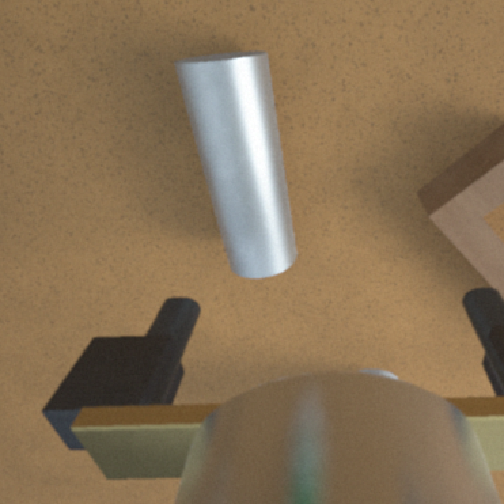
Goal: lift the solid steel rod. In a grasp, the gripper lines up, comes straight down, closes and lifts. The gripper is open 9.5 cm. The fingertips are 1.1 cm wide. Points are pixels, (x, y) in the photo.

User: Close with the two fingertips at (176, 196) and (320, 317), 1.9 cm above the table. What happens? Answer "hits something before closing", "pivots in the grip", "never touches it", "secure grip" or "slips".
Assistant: slips
